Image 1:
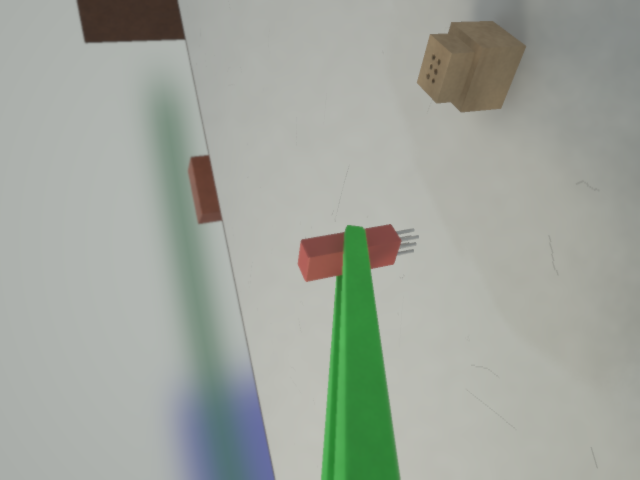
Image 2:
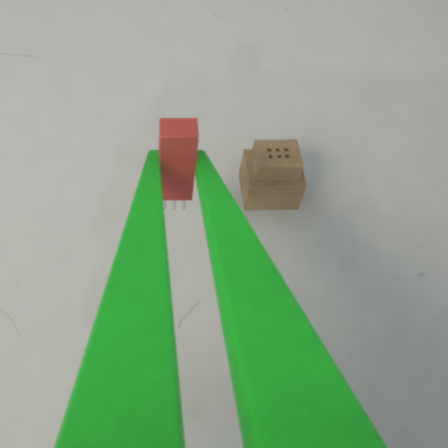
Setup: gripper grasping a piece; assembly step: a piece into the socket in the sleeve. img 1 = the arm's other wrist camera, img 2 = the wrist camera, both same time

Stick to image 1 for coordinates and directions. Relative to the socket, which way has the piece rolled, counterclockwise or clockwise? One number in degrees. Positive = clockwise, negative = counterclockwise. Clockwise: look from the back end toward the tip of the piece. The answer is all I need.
1
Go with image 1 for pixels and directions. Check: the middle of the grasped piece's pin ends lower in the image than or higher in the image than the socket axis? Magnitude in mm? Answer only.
42.1 mm lower
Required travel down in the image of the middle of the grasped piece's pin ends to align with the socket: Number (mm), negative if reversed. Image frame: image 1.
-42.1
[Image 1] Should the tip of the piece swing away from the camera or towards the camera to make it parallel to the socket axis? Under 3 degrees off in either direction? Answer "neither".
neither
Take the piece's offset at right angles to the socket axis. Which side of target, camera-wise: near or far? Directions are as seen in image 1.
Far.
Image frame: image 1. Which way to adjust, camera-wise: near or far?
Near.
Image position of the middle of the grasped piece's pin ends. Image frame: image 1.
[413, 240]
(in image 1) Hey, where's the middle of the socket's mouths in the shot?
[433, 69]
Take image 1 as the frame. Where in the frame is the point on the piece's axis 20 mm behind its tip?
[341, 253]
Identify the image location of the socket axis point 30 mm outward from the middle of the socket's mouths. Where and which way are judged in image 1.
[322, 75]
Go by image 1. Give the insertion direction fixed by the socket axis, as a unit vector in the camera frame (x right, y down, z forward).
[0.93, -0.16, 0.34]
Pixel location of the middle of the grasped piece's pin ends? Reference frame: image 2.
[173, 204]
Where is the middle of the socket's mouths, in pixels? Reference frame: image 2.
[278, 152]
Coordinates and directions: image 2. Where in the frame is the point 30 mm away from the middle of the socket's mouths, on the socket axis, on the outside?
[299, 80]
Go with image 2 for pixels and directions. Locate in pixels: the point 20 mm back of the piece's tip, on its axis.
[176, 155]
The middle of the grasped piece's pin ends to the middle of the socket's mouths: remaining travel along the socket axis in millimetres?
9.7 mm
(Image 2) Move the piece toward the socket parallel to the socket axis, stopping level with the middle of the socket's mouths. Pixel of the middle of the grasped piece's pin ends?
[171, 224]
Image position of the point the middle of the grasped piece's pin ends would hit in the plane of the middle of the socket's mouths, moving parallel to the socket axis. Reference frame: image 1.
[445, 234]
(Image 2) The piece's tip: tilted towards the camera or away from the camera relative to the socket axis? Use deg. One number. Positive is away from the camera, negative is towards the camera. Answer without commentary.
0
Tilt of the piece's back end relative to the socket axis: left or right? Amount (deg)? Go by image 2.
1 degree left
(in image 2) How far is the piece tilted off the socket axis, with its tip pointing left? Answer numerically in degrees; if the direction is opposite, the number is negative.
-1
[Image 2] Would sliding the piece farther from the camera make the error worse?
No
